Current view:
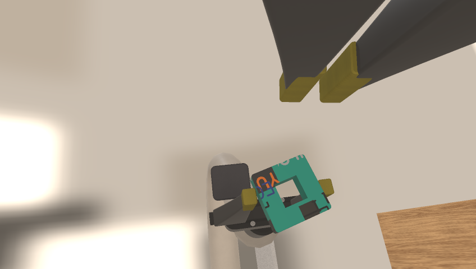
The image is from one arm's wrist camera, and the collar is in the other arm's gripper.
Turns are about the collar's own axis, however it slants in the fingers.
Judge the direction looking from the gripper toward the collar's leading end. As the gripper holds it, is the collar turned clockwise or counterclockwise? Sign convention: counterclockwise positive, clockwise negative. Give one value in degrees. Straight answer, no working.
-16
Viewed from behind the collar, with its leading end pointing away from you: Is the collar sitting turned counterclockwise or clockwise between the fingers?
Clockwise
